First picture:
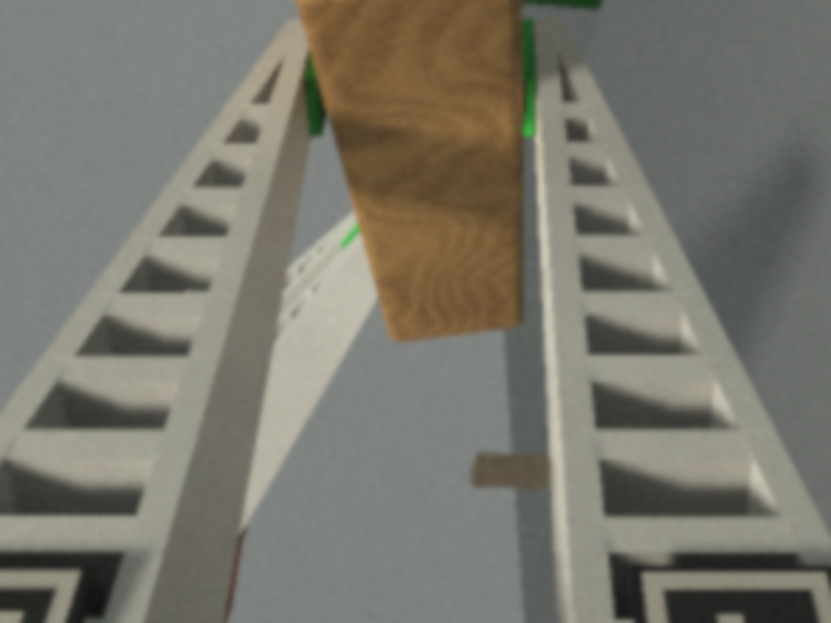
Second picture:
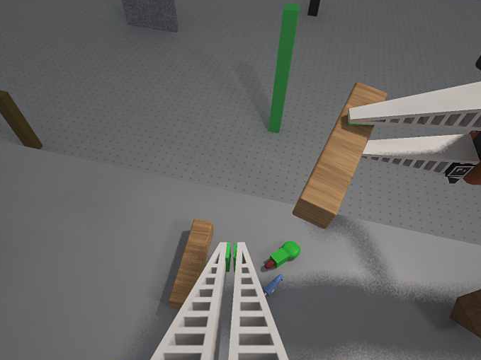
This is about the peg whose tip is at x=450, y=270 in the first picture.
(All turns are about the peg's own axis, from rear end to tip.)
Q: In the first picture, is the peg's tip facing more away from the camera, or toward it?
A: away

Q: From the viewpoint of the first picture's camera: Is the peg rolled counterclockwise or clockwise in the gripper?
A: counterclockwise
